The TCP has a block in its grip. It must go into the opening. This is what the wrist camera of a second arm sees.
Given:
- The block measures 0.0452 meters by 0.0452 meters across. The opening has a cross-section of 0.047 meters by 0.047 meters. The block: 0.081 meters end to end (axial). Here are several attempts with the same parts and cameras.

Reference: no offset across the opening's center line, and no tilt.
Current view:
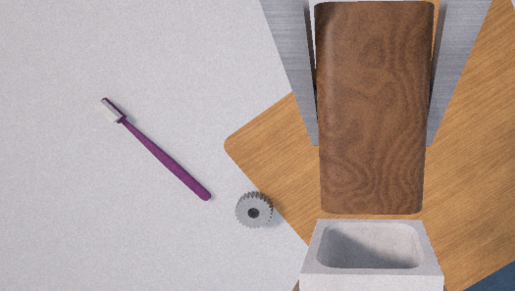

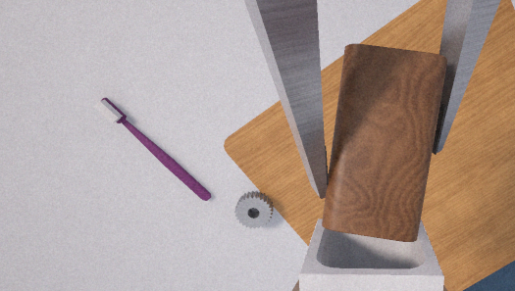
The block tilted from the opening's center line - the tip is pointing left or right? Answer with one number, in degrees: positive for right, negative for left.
-8
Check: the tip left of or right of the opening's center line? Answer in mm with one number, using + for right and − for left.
0
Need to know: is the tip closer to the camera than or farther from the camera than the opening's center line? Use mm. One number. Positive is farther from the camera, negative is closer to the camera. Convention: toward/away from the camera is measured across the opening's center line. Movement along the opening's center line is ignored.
+3

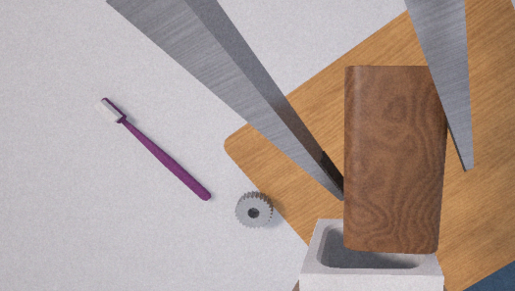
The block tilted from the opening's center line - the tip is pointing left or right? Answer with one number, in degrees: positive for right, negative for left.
-1
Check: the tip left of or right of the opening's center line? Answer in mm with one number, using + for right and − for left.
+10
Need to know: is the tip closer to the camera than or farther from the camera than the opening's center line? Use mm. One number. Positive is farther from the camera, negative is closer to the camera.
+6

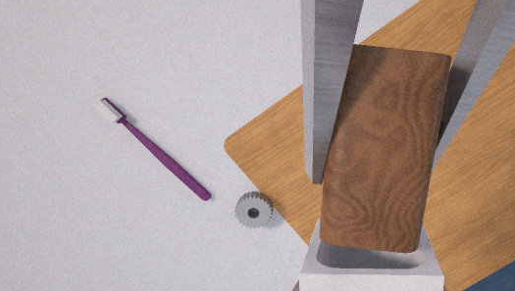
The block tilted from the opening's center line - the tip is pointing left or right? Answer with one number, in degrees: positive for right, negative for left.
-6
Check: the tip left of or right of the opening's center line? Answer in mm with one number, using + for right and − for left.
-1
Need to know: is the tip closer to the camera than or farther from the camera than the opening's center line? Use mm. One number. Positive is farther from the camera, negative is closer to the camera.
-3

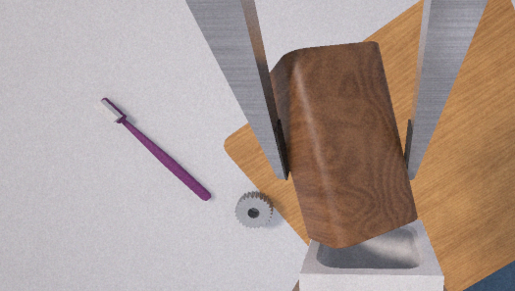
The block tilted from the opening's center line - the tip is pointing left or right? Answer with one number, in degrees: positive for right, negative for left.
+14
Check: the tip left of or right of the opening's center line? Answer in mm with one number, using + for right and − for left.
-5
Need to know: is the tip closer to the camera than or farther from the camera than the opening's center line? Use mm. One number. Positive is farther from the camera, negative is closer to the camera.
-3

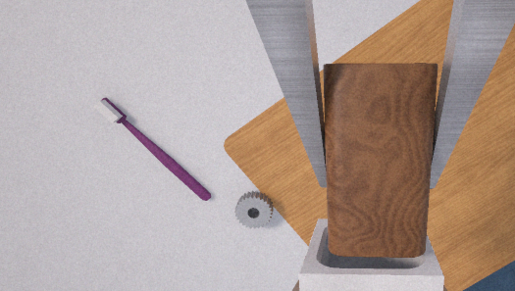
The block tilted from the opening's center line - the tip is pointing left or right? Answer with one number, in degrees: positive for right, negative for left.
0
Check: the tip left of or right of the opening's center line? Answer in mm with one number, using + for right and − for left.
+3
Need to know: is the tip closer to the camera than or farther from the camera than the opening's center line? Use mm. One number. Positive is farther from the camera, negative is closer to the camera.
0

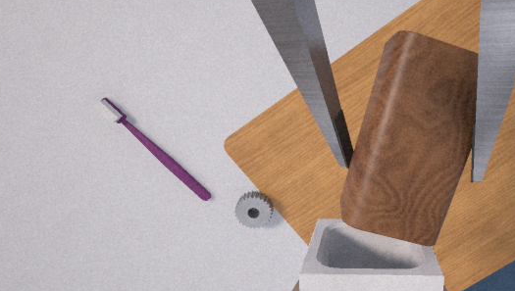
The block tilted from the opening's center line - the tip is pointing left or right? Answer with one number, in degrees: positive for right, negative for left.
-16
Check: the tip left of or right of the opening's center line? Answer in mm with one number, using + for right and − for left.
+7

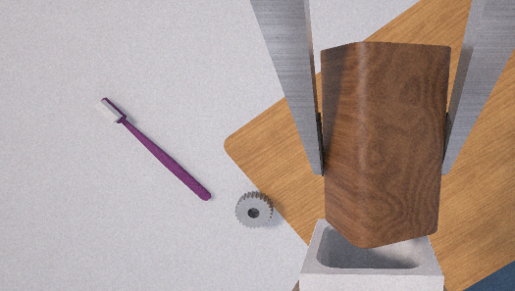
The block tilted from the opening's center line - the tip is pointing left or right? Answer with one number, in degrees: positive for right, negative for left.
0
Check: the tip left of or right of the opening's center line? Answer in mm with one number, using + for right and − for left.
+4
